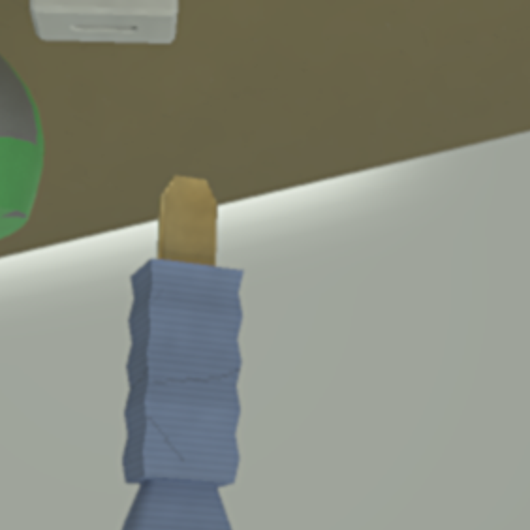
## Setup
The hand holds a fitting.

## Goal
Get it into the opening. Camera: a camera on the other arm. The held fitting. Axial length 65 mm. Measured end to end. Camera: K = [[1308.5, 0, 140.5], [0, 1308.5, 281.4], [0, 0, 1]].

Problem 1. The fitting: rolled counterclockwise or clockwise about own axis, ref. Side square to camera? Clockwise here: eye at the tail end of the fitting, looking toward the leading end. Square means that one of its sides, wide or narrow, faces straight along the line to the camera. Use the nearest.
clockwise

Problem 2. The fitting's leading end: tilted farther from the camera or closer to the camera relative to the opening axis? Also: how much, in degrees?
farther, 9°

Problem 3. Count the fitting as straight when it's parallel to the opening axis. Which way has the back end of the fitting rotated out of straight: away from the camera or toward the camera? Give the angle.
Toward the camera, 9°

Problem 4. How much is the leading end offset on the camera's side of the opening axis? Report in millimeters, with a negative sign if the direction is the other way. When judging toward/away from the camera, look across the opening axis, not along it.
0

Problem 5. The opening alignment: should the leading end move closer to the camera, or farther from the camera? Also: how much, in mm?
0 mm

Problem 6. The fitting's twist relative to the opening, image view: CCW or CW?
CW

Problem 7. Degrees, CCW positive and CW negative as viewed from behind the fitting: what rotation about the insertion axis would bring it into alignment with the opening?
17°

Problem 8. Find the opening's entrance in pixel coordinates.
x=104, y=28

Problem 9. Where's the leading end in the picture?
x=189, y=179

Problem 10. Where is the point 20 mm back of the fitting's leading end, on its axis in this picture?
x=180, y=446

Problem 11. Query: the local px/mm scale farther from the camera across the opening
4.1

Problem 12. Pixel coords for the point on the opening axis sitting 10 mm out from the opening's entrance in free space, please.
x=100, y=158

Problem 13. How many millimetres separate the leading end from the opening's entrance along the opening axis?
11 mm

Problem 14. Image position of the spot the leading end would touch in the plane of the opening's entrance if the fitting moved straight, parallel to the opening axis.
x=192, y=30

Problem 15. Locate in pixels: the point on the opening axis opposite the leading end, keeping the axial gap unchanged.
x=99, y=176
